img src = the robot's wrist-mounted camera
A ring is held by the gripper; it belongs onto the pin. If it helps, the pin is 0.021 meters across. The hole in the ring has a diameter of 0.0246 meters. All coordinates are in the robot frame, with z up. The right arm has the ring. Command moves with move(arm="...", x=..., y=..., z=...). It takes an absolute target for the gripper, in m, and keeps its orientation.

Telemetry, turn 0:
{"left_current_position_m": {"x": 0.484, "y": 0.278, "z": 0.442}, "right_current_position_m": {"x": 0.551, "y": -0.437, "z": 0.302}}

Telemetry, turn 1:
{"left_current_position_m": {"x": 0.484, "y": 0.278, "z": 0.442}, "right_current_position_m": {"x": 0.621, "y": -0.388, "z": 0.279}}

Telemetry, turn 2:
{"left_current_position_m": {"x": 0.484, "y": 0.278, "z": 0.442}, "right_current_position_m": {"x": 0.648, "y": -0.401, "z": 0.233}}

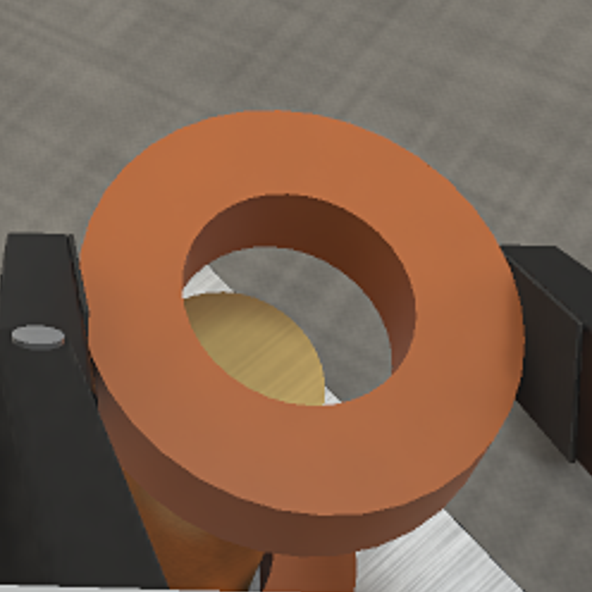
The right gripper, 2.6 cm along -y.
move(arm="right", x=0.648, y=-0.427, z=0.233)
